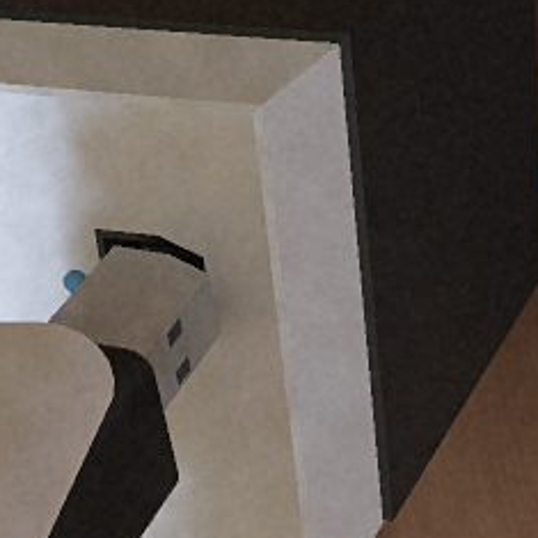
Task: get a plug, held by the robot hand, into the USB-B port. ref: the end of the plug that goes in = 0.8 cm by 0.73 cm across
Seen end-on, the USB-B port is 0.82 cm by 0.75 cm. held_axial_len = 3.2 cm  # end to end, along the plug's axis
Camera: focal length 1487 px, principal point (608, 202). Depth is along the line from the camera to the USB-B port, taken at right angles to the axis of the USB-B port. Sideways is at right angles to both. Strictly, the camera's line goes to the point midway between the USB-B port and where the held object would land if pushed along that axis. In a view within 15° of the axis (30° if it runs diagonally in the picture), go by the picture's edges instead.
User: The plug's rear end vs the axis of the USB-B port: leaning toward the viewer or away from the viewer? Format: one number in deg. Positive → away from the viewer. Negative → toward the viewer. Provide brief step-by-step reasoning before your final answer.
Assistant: Tip at (171, 294)
10 mm back along its center line: (100, 383)
If it were straight, that would be at (97, 362)
The difference has a component of 14.7 px away from the viewer
At about 10.91 px/mm, that's 14.7 / 10.91 = 1.3 mm
Its rear end leans asin(1.3 / 10) = 7° that way, so its tip points toward the viewer
Final answer: +7
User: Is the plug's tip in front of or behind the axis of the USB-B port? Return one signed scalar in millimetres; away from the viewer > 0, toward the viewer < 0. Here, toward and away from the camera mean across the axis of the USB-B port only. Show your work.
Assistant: Tip at (171, 294), USB-B port at (156, 290)
Gap along the axis ≈ 0.8 mm
Pushed straight in, it lands at (177, 288)
Its miss has a component of 15.9 px toward the viewer
Scale that way ≈ 10.42 px/mm
Offset = 15.9 / 10.42 = 1.5 mm
Final answer: -1.5
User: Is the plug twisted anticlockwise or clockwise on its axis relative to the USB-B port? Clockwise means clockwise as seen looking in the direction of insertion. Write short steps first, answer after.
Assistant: Across its tip, its midline runs from (126, 286) to (216, 302)
Matched to the USB-B port, that would run from (127, 288) to (215, 299)
So it's rolled about 3° clockwise
Final answer: clockwise
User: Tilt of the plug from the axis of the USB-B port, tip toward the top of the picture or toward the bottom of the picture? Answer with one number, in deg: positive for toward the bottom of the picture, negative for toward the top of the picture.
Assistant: -7
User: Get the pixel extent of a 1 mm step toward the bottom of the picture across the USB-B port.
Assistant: 13.6
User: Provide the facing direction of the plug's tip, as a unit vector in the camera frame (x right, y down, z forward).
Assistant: [0.25, -0.56, 0.79]
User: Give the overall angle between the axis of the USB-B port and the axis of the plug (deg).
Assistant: 10
